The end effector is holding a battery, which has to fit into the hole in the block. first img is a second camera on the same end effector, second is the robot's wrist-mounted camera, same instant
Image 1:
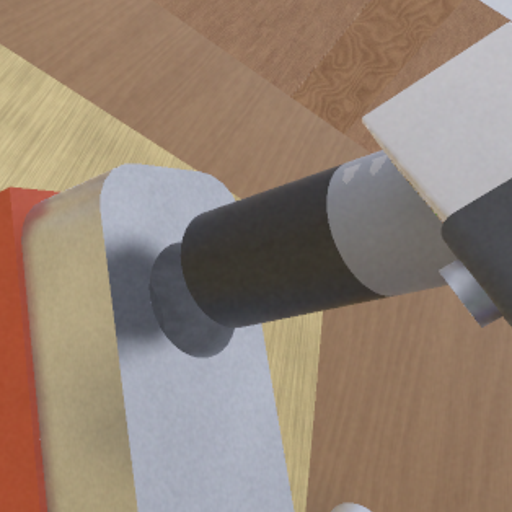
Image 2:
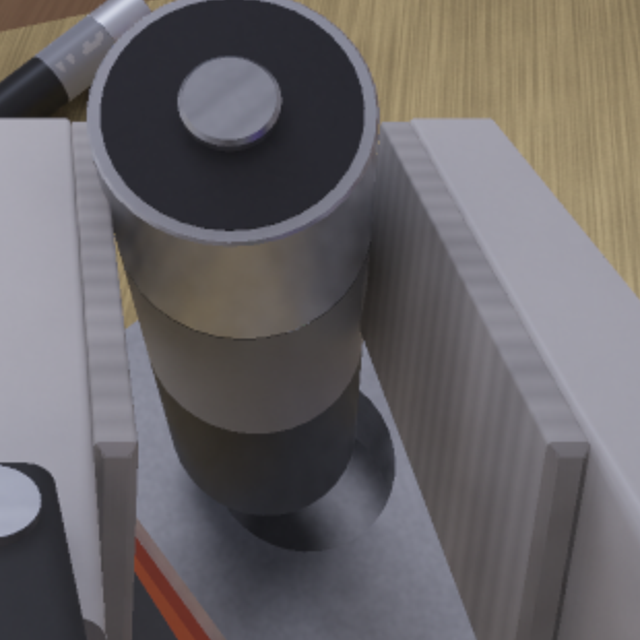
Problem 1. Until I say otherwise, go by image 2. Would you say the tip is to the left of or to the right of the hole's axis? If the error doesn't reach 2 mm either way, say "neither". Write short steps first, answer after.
Tip at [262, 421], hole at [301, 456]
Gap along the axis ≈ 9.5 mm
Pushed straight in, it lands at [264, 448]
Its miss has a component of 36.1 px to the left
Scale that way ≈ 9.68 px/mm
Offset = 36.1 / 9.68 = 3.7 mm
So: Left
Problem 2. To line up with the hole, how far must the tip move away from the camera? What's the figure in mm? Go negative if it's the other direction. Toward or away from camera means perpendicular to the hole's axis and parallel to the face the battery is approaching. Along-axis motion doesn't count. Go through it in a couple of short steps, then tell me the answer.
Image 2: tip at [262, 421], hole at [301, 456]
Image 1: tip at [223, 269], hole at [194, 298]
Let g be the gap along the axis, d the offset away from image 2's camera, and s the offset to the right in image 2
s ≈ -3.7 mm
In image 2 it looks 3.2 mm out along the axis: 0.27 g + 0.96 d + 0.04 s = 3.2
In image 1 it looks 5.5 mm out along the axis: 0.72 g + 0.52 d + 0.46 s = 5.5
Solving: g = 9.4 mm, d = 0.8 mm
So: -0.8
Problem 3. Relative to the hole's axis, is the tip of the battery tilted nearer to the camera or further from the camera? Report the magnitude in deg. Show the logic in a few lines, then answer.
Tip at [262, 421]
50 mm back along its center line: [240, 209]
If it were straight, that would be at [240, 209]
The difference has a component of 0.0 px further from the camera
At about 12.92 px/mm, that's 0.0 / 12.92 = 0.0 mm
Its rear end leans asin(0.0 / 50) = 0° that way
So: 0°
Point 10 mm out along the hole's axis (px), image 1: [240, 287]
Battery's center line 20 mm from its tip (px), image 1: [330, 239]
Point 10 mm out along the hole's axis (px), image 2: [300, 427]
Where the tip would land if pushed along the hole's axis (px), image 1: [180, 280]
